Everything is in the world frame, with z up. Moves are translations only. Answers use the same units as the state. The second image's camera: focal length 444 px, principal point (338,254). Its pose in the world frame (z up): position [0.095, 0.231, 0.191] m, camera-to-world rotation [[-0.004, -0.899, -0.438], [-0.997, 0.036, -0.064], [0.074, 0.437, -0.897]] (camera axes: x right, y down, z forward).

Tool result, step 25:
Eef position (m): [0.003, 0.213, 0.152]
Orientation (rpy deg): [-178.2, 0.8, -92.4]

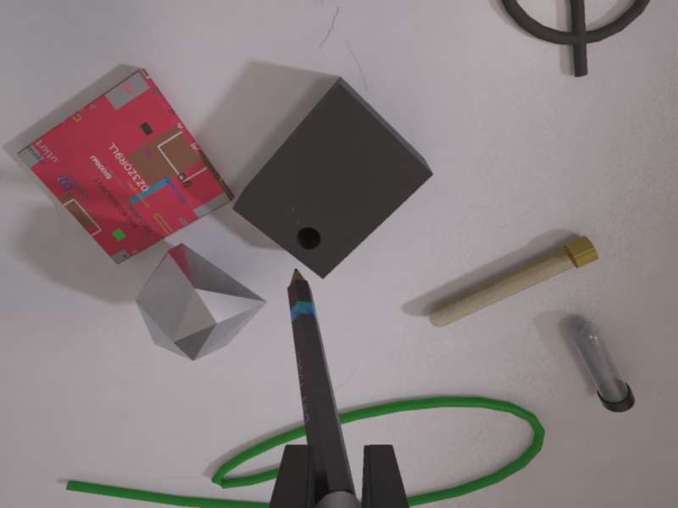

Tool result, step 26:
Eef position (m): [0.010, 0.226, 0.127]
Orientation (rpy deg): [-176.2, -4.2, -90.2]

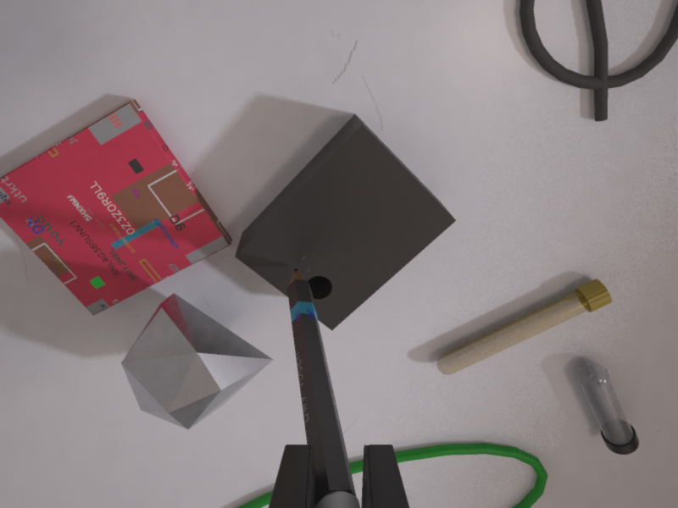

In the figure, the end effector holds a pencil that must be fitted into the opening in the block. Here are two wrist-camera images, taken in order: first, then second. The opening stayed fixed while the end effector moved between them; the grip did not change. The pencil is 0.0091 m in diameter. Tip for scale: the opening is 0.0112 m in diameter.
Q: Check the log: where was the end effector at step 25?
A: [0.003, 0.213, 0.152]
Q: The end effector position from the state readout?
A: [0.010, 0.226, 0.127]
